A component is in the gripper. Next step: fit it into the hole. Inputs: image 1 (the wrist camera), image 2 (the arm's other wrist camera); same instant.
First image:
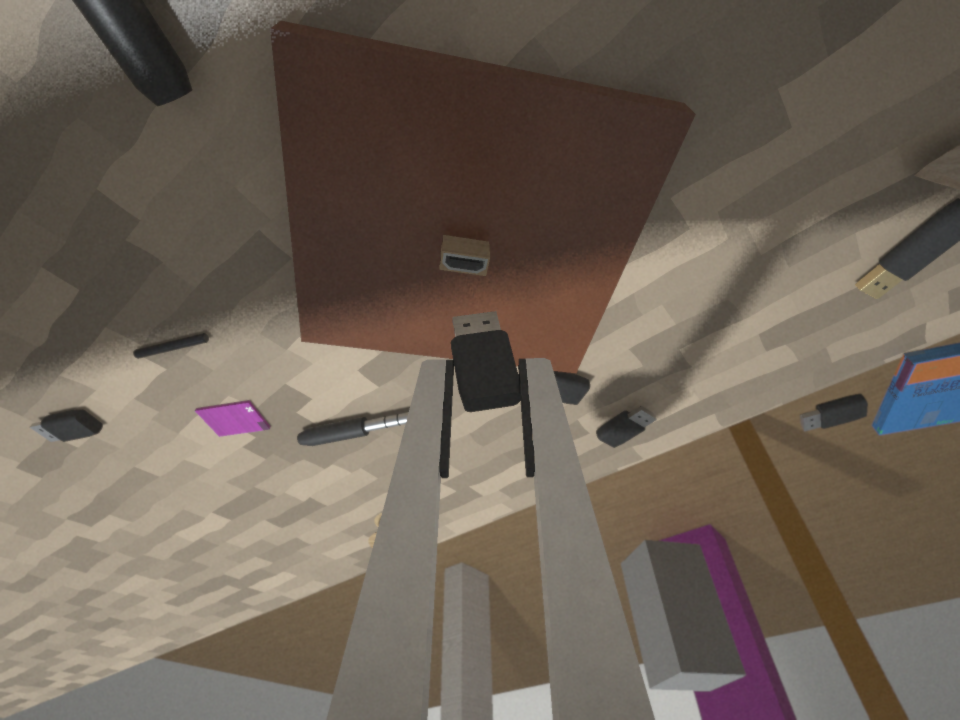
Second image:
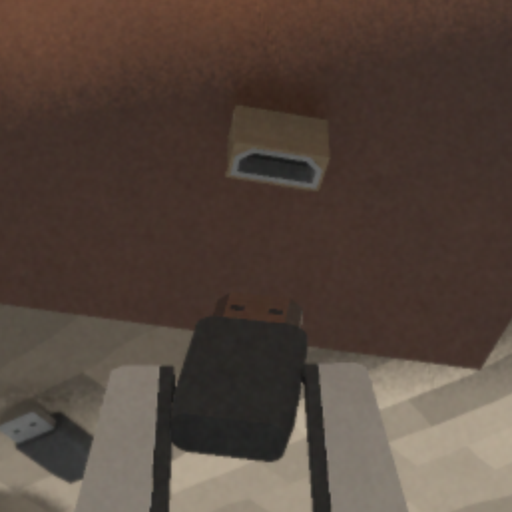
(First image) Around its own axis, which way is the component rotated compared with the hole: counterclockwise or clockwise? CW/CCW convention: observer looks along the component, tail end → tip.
Counterclockwise
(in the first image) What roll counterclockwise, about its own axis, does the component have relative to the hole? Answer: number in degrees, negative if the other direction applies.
11
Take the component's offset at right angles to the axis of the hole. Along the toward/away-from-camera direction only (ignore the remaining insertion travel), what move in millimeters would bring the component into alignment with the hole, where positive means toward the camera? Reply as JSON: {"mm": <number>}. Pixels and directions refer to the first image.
{"mm": -1.6}
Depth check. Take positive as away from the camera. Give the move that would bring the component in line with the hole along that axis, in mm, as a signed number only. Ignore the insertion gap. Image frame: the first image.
+1.6
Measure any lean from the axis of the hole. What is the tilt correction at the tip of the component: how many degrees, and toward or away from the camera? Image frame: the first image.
10° away from the camera
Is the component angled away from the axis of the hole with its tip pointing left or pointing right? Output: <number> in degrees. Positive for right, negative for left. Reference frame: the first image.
-9
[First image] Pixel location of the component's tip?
[474, 318]
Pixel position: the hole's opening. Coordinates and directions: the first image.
[464, 263]
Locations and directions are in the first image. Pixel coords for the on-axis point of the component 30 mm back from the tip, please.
[491, 398]
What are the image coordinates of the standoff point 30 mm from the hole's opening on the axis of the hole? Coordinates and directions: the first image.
[464, 315]
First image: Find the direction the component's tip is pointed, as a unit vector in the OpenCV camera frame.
[-0.17, -0.81, 0.57]
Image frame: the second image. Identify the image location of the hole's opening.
[277, 167]
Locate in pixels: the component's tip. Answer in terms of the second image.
[260, 305]
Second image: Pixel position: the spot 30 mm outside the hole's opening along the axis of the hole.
[279, 284]
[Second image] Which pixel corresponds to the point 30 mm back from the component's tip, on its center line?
[229, 431]
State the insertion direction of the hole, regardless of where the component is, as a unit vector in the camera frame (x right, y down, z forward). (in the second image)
[0.02, -0.77, 0.64]
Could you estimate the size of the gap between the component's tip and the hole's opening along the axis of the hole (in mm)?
33.4 mm
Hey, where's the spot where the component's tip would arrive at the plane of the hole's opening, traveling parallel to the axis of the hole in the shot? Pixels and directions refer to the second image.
[260, 174]
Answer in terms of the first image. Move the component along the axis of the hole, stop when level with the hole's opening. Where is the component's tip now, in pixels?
[473, 259]
